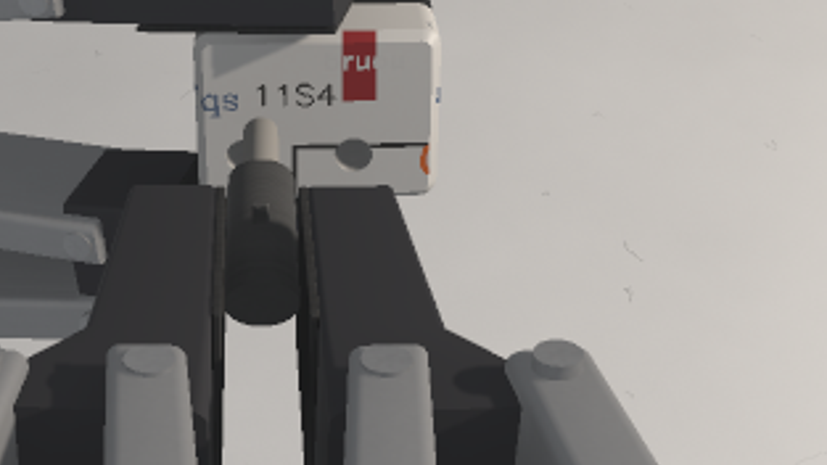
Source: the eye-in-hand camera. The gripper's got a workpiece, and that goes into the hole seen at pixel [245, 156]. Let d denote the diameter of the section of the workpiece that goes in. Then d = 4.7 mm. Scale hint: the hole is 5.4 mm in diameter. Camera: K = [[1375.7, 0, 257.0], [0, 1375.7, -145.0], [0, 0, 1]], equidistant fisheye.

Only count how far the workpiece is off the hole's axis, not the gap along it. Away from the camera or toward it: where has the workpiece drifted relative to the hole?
Toward it
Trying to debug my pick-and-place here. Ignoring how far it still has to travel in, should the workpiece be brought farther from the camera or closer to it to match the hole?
Farther
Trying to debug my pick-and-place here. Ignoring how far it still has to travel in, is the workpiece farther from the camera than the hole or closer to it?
Closer
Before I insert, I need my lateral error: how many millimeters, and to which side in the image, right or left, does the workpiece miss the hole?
2 mm, right
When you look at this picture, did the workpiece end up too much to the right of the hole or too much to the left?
right
